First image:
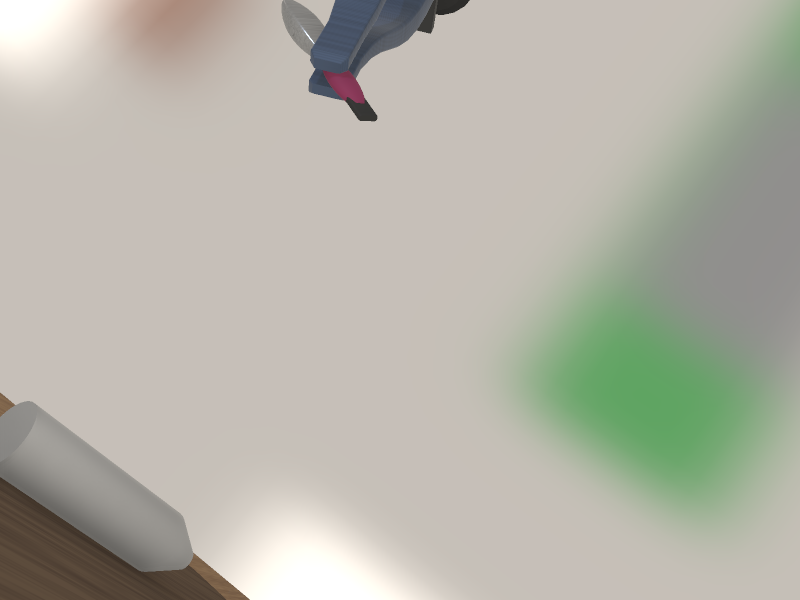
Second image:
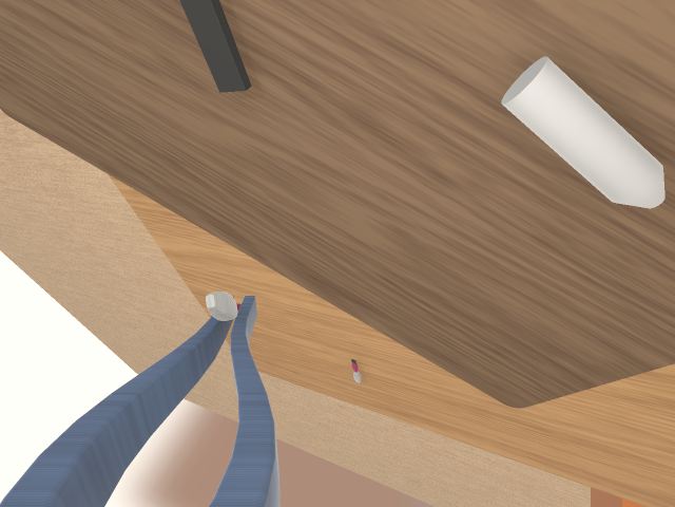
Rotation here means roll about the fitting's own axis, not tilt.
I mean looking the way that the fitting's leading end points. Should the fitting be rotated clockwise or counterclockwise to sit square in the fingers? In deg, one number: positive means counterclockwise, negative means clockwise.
-13
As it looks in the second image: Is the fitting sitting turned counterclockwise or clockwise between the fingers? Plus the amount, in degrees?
counterclockwise, 13°
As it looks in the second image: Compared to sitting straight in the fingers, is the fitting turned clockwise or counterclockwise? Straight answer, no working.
counterclockwise
